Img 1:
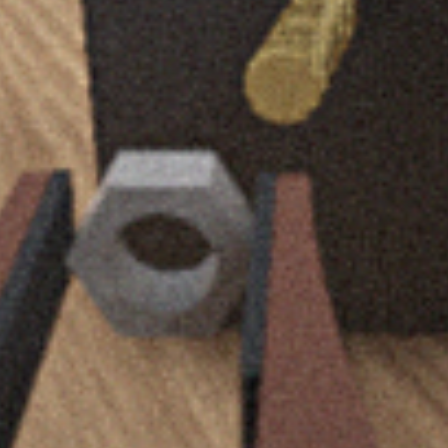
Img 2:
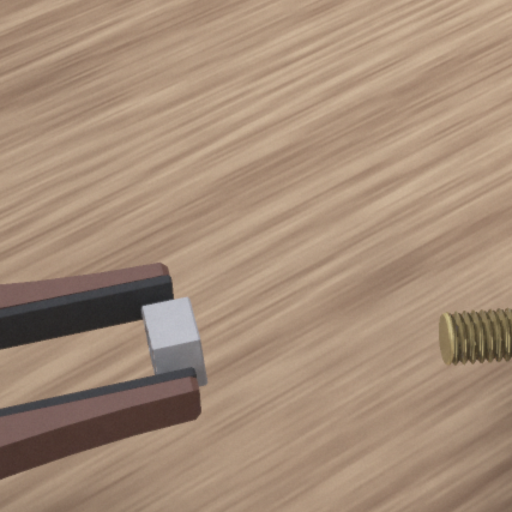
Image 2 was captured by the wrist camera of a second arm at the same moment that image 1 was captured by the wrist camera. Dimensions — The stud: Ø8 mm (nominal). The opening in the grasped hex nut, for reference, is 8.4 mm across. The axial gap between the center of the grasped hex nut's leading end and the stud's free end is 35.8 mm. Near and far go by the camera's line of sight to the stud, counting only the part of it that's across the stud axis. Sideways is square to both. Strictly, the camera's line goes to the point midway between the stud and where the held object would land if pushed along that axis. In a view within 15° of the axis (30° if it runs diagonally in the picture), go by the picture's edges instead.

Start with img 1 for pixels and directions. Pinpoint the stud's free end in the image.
[282, 87]
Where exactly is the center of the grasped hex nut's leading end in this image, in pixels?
[169, 226]
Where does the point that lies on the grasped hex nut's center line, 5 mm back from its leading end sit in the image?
[163, 253]
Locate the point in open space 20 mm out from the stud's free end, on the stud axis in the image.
[242, 157]
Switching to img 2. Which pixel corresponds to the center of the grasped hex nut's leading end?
[197, 341]
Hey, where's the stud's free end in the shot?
[444, 339]
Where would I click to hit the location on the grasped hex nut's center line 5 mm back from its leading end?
[163, 348]
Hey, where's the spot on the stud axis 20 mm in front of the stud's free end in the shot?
[307, 348]
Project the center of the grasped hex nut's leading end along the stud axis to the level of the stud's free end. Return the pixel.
[440, 324]
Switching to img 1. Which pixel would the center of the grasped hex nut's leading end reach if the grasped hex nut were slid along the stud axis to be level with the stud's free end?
[256, 87]
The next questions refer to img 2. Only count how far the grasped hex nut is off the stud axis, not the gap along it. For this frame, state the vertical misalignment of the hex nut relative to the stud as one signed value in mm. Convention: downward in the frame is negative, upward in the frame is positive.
+2.2 mm
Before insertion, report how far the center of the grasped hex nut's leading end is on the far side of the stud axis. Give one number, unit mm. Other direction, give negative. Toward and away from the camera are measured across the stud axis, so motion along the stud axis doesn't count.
1.5
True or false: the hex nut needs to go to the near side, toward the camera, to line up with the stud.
True
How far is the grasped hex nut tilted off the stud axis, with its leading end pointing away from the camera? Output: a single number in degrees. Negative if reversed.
4
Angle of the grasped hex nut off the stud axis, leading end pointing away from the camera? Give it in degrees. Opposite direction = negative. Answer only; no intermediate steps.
4
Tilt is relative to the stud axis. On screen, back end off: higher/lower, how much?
Lower, 8°
